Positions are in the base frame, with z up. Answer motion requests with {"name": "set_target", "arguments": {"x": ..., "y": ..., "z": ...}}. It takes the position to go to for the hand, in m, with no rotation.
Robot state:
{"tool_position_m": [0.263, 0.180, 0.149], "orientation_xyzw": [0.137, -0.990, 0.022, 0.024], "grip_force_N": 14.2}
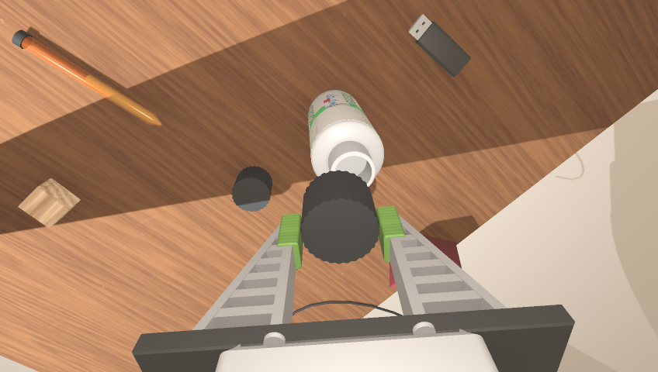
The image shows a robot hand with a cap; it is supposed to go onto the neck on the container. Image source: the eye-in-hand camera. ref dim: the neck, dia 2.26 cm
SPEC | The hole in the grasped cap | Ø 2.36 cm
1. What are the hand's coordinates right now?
[0.263, 0.180, 0.149]

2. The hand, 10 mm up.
{"name": "set_target", "arguments": {"x": 0.263, "y": 0.180, "z": 0.159}}
